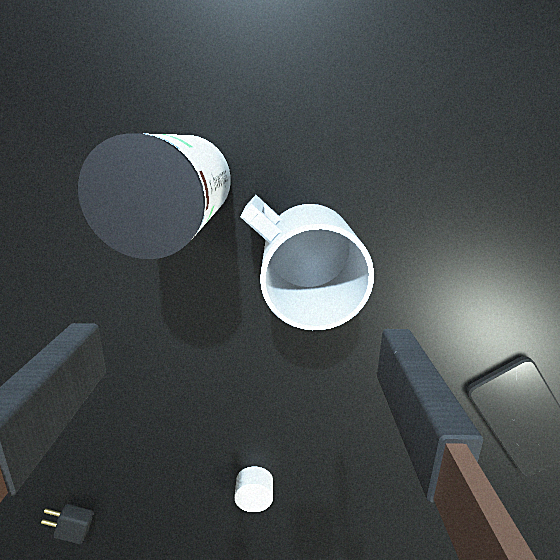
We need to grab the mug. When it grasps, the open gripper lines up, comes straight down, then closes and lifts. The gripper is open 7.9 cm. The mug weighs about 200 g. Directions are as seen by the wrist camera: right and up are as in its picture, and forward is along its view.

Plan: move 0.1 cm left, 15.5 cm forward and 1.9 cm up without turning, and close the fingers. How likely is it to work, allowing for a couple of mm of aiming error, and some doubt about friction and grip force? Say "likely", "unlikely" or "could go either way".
could go either way

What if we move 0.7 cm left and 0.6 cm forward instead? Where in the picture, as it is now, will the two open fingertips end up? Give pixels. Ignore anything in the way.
(88, 345) and (351, 350)

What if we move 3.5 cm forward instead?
(146, 332) and (355, 335)
